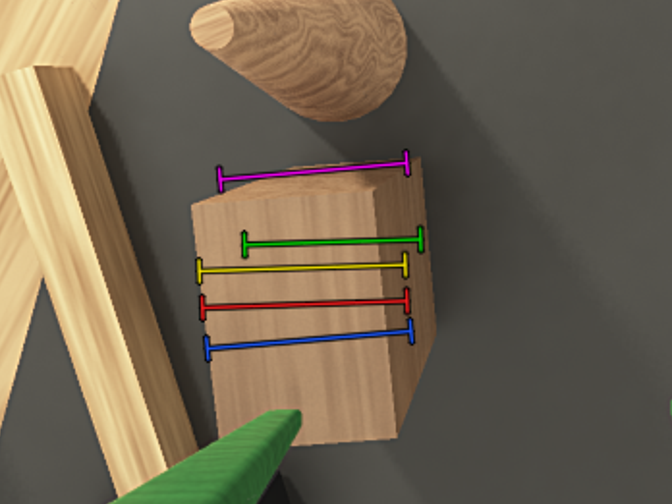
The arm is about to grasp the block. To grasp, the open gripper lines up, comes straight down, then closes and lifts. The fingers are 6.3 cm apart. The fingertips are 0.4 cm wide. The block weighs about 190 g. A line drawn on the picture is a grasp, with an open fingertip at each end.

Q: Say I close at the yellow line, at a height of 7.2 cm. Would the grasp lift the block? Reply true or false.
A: true
